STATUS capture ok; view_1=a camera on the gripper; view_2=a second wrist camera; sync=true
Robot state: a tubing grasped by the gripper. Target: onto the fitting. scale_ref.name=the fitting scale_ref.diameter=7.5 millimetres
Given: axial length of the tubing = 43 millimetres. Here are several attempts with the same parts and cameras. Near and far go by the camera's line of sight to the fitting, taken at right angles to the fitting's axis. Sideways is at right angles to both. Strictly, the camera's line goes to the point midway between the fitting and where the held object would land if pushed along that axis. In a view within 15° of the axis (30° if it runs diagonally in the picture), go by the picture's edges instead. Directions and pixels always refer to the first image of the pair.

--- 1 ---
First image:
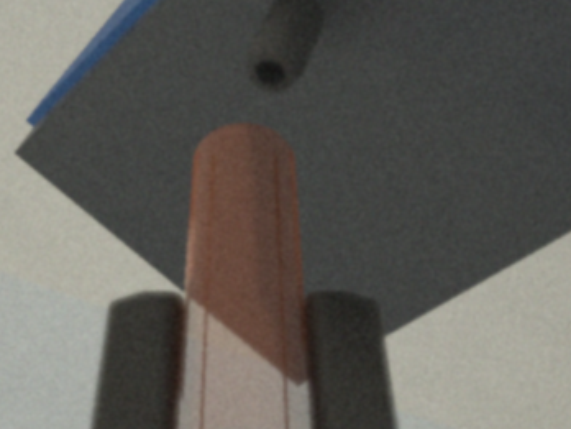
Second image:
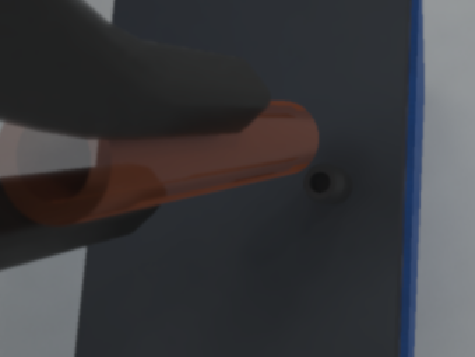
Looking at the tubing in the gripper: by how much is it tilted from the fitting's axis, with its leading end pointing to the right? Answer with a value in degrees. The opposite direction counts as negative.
-15
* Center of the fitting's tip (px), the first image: (270, 72)
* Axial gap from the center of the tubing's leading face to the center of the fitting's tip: 8.0 mm

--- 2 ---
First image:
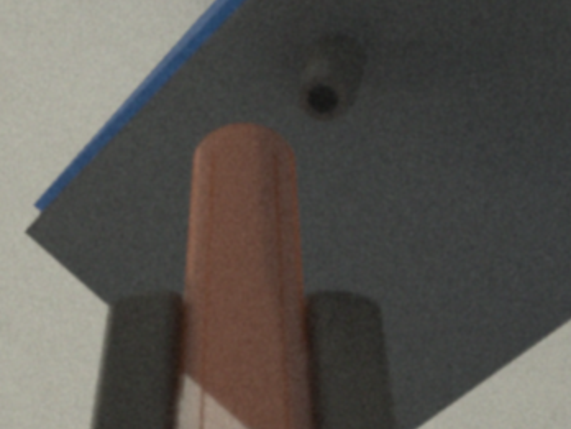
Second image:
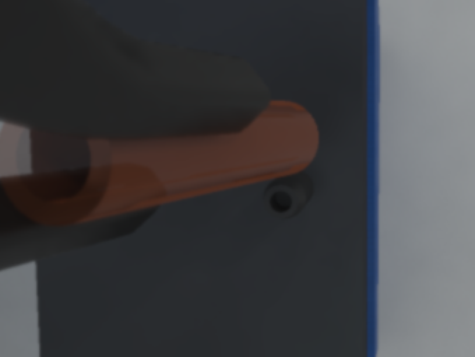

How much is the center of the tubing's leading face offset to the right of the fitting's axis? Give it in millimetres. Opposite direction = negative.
-5.6

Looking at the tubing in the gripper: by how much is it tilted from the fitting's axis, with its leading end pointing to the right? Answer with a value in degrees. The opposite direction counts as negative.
-15
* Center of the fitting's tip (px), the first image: (323, 99)
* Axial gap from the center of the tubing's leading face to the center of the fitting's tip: 3.8 mm

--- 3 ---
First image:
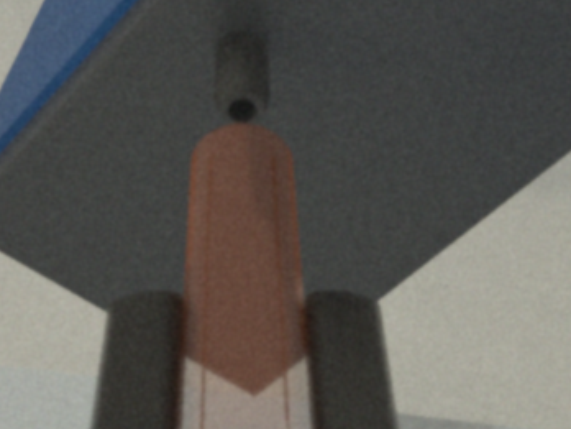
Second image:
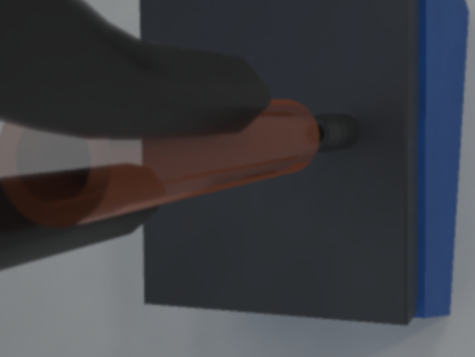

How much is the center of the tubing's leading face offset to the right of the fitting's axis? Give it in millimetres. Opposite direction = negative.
0.0

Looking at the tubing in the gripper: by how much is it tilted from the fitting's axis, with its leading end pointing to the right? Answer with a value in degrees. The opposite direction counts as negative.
0
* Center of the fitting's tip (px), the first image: (241, 110)
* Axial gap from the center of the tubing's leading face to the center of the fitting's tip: 11.2 mm

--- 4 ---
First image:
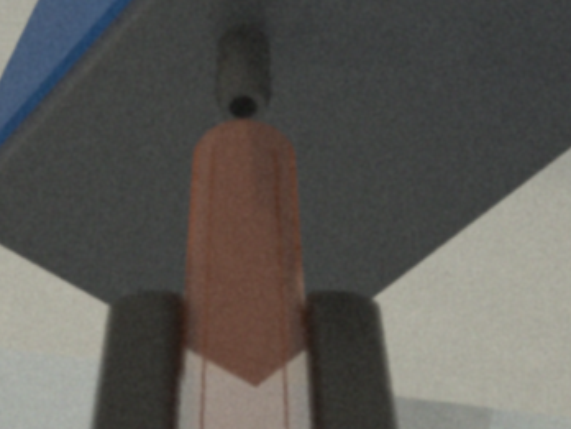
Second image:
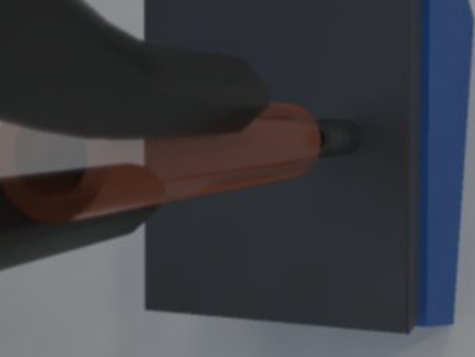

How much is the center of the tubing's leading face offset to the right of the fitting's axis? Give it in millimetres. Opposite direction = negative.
0.1

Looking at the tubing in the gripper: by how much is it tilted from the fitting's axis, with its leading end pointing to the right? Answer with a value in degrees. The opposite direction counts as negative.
0
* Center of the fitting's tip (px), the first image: (243, 107)
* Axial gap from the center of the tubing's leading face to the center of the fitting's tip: 10.5 mm
